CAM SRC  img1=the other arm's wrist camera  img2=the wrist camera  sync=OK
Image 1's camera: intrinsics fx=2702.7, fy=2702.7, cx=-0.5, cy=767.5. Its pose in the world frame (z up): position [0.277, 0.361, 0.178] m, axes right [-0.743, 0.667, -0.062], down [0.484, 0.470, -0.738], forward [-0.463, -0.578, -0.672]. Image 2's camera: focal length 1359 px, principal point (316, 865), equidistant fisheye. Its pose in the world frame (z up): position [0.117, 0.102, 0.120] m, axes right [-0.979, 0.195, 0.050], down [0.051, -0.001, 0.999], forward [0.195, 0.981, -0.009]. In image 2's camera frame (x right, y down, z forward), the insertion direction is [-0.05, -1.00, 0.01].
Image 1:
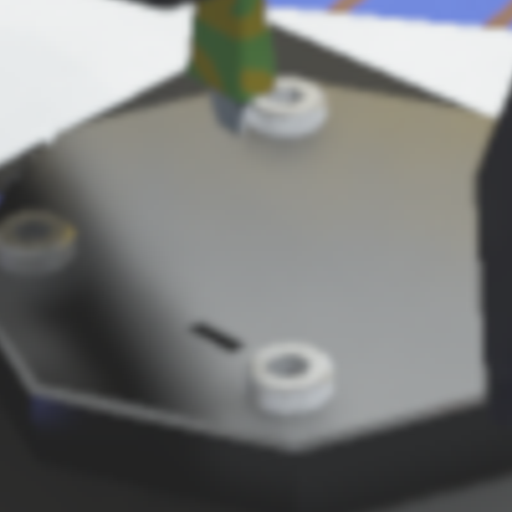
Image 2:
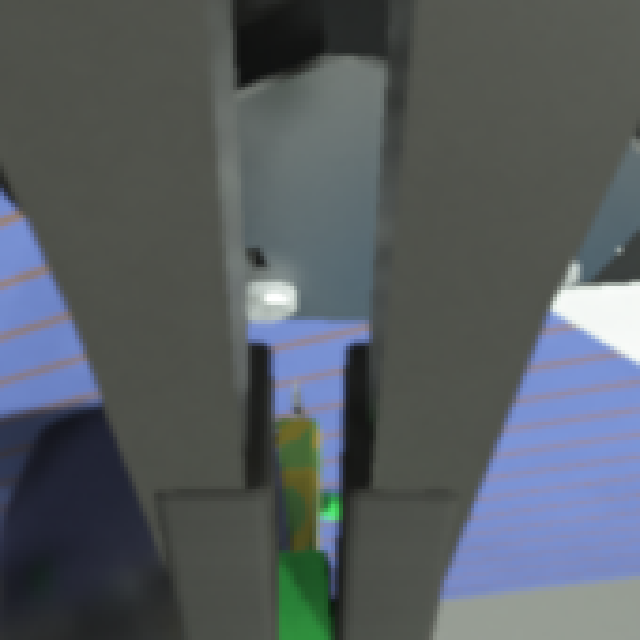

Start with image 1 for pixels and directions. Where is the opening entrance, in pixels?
(216, 337)
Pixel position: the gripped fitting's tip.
(230, 130)
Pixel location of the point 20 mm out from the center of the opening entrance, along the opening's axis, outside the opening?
(214, 114)
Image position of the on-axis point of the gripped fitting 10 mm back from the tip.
(230, 13)
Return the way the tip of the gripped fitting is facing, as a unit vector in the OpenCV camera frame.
[0.06, 0.72, 0.69]
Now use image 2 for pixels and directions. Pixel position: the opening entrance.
(256, 258)
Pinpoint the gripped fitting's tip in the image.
(297, 386)
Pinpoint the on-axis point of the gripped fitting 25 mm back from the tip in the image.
(307, 632)
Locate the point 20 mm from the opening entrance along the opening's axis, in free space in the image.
(263, 435)
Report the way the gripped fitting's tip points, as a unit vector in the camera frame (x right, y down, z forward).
[-0.04, -1.00, -0.01]
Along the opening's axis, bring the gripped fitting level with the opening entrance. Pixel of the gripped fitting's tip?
(289, 243)
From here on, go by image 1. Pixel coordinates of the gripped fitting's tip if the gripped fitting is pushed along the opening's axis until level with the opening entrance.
(231, 305)
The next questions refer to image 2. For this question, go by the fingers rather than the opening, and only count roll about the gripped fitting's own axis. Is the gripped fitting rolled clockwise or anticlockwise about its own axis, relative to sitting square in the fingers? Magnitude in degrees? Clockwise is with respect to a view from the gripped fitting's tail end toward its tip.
Can't tell exactly from this view: probably between 11° clockwise and 21° anticlockwise. A closer look or another angle would help.
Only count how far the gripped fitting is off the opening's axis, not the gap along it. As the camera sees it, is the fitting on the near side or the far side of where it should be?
the near side
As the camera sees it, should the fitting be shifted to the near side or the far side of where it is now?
the far side
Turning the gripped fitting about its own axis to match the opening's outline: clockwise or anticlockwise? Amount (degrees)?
Unclear from this view: somewhere between 1° anticlockwise and 34° anticlockwise. A closer look or another angle would help.
